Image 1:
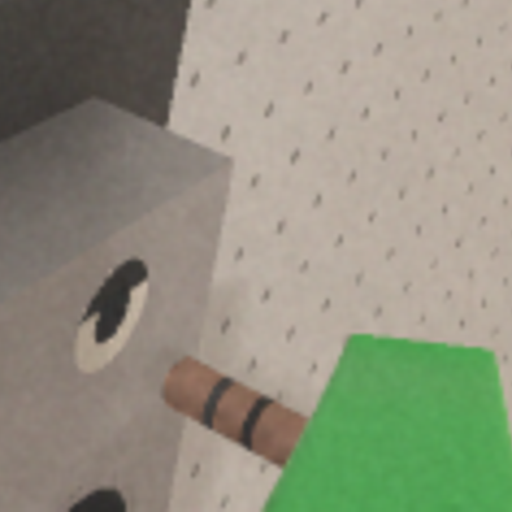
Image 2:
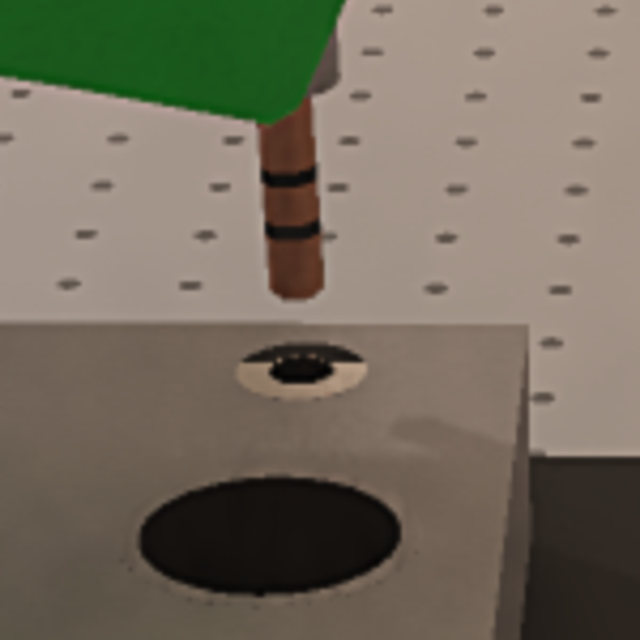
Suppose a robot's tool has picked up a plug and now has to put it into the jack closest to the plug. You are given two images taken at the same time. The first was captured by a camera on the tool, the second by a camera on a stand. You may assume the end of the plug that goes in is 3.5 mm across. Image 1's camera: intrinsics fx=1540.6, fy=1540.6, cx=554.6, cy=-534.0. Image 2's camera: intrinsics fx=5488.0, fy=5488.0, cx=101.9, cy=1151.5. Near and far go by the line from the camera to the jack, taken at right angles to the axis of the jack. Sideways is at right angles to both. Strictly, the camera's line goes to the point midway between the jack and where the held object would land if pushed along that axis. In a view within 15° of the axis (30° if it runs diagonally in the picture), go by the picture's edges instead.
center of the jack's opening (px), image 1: (112, 314)
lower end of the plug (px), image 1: (173, 378)
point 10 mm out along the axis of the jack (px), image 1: (216, 368)
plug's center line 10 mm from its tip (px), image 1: (279, 435)
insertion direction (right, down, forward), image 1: [-0.90, -0.19, 0.40]
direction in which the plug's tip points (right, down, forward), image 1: [-0.89, -0.16, 0.43]
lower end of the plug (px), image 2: (297, 293)
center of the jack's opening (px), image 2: (301, 371)
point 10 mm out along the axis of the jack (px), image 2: (296, 225)
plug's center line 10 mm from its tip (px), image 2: (286, 142)
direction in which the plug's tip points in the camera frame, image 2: [0.09, 0.85, 0.52]
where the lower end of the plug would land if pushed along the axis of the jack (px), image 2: (300, 387)
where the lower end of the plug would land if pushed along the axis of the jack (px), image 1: (107, 343)
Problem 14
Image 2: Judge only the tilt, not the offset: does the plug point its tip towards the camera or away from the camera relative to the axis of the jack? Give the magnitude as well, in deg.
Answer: towards, 1.6°
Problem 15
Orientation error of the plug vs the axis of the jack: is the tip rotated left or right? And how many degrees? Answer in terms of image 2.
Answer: right, 2.2°
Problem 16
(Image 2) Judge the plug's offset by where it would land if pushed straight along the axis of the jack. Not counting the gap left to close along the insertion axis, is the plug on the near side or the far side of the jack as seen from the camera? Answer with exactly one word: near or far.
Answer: near
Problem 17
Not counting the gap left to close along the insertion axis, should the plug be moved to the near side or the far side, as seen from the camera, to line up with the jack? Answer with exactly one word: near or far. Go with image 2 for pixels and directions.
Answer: far
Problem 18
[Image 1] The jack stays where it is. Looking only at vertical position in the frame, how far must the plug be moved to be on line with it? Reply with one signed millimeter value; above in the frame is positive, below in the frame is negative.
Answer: +1.8 mm
